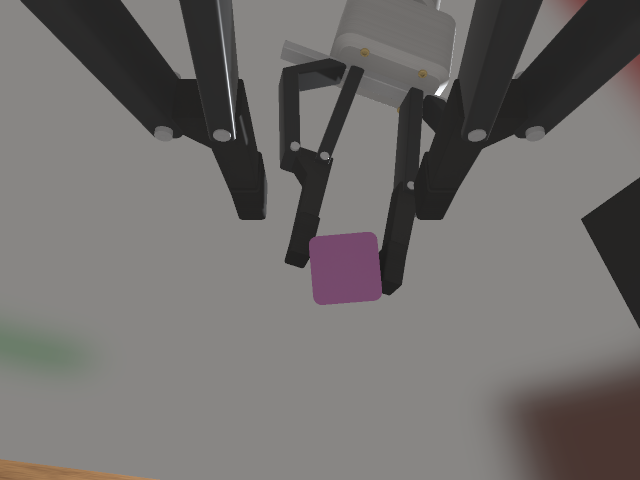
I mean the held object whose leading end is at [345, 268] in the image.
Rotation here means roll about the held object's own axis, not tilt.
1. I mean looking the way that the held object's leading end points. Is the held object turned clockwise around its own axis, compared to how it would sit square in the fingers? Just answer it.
yes
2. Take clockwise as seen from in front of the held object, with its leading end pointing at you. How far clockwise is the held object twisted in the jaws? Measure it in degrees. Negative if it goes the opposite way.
-22
